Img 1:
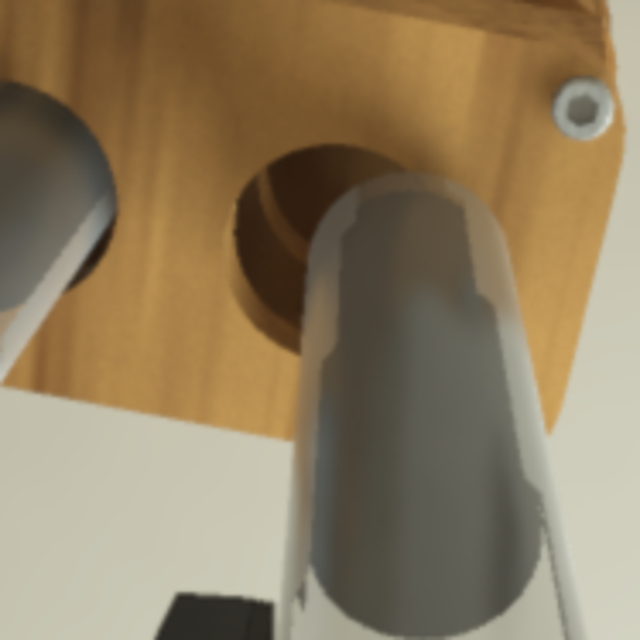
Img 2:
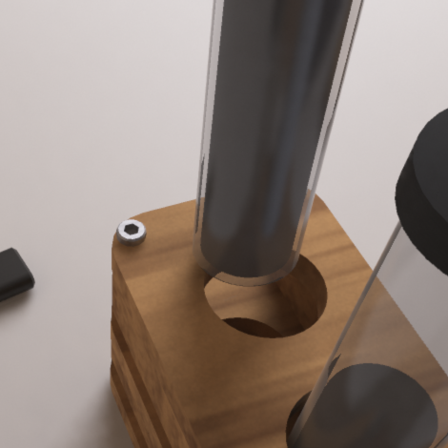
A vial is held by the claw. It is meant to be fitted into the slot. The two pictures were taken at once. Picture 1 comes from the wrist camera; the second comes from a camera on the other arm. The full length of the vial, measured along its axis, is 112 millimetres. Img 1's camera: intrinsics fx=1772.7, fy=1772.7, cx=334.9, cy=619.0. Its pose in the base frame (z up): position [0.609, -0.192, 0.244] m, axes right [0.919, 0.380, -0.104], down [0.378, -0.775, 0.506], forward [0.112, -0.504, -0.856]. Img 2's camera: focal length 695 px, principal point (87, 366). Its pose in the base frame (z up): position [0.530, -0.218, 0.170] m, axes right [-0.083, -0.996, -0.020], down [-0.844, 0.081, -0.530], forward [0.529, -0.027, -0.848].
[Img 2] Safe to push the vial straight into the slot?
No. Swing the vial's back end 4 degrees right and 4 degrees toward the camera, pivoting on its tip. Shift the vial 6 mm right and 5 mm toward the camera. Then push it straight in.
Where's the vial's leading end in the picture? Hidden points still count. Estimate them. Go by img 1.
(408, 267)
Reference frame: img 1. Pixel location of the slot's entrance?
(336, 257)
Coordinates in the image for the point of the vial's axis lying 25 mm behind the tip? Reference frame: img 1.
(413, 357)
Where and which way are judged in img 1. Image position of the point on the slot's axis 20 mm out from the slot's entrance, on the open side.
(315, 323)
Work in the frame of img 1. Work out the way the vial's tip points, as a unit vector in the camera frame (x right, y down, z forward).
[0.02, -0.51, 0.86]
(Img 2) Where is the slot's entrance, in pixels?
(265, 287)
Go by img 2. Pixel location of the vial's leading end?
(244, 251)
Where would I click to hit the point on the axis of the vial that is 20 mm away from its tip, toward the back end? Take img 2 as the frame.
(257, 172)
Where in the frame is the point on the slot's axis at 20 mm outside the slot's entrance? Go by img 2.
(286, 218)
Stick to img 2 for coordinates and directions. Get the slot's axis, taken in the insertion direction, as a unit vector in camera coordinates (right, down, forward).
[0.02, 0.53, 0.85]
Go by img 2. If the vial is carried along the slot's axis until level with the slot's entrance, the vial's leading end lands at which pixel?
(242, 261)
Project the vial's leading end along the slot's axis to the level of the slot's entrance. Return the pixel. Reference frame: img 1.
(410, 258)
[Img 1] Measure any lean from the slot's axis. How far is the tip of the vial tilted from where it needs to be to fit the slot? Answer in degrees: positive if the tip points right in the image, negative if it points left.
-5°
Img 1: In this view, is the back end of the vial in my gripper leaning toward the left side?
No
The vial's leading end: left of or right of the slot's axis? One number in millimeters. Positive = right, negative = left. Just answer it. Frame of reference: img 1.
+8
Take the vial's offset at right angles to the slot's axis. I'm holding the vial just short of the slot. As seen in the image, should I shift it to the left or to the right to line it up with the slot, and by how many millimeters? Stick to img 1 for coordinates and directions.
To the left, 8 mm
